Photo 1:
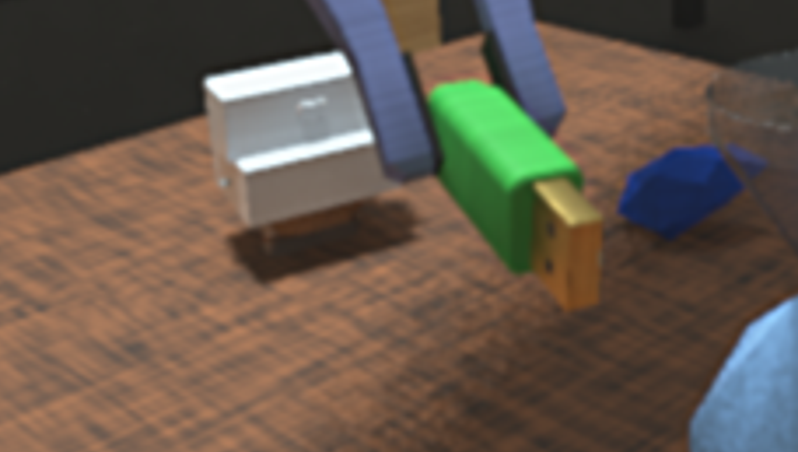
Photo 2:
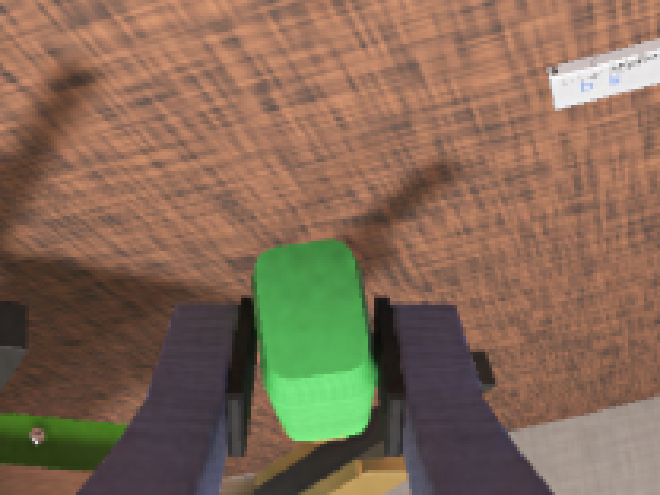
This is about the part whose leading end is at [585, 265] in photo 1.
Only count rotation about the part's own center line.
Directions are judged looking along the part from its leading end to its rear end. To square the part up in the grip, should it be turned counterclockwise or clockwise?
Counterclockwise

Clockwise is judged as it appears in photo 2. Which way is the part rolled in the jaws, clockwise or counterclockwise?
Counterclockwise
